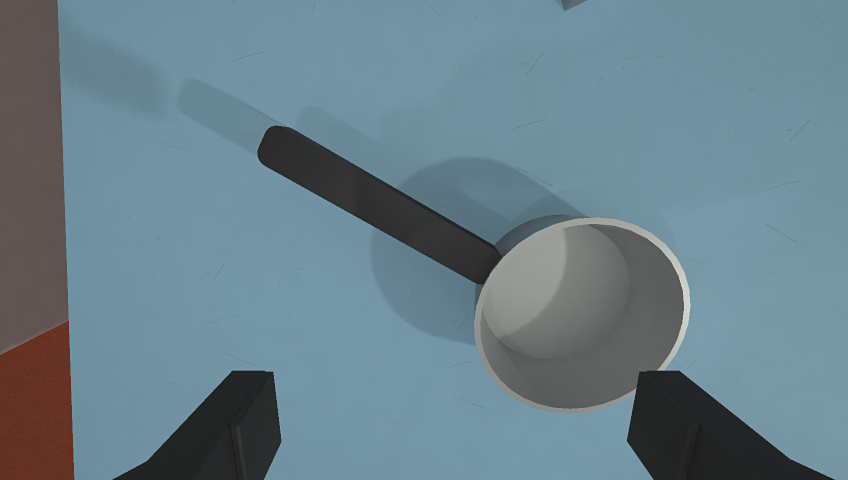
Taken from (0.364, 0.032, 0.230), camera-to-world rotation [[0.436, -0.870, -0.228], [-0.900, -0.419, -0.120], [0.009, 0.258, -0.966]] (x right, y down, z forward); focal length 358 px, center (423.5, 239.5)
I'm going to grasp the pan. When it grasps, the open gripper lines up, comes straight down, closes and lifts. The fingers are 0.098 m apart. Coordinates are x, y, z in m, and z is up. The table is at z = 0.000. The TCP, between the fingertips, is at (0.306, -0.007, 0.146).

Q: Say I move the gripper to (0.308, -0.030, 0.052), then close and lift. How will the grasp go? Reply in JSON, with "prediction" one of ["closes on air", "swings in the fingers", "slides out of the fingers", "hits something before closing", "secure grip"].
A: {"prediction": "closes on air"}
